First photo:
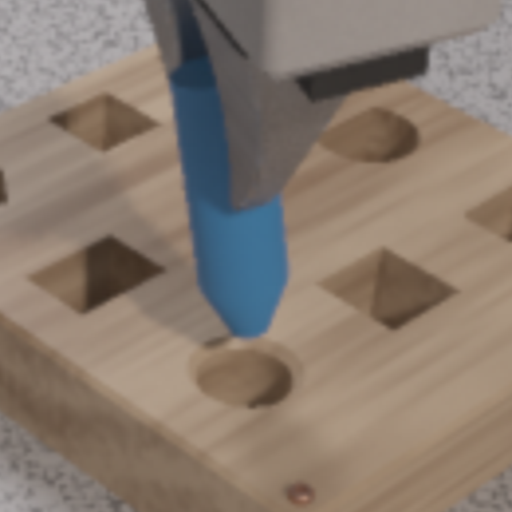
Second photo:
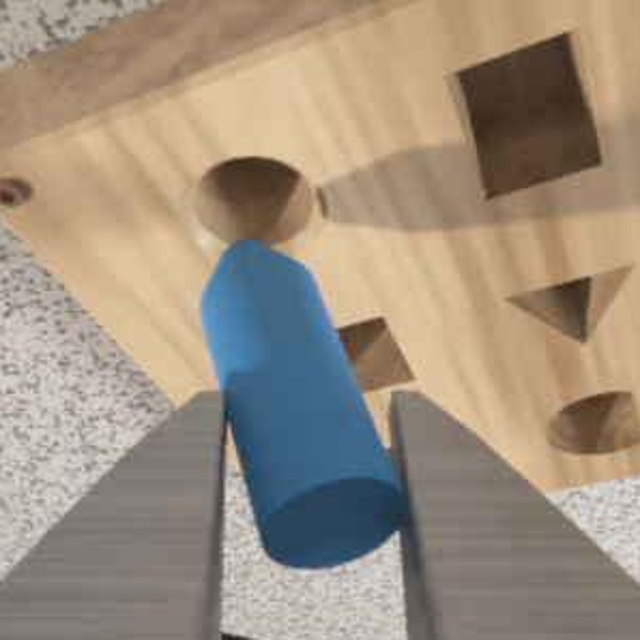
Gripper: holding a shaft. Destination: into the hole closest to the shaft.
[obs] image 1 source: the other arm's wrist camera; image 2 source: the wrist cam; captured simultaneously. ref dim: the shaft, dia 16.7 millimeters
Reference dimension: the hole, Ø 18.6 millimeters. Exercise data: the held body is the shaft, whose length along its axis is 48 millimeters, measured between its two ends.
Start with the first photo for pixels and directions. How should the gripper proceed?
Tilt the shaft's rear end 13° to the right and 8° toward the viewer, pivoting on its tip. Shift the shaft 1 mm away from the viewer. Then push it straight in.
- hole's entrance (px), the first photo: (245, 370)
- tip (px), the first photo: (250, 329)
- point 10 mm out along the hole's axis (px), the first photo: (251, 326)
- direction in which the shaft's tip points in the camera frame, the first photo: [0.18, 0.78, 0.60]
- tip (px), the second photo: (243, 259)
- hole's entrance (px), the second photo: (253, 213)
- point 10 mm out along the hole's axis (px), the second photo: (252, 261)
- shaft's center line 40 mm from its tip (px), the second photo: (315, 469)
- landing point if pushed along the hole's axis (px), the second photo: (245, 209)
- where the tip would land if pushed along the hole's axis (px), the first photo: (244, 375)
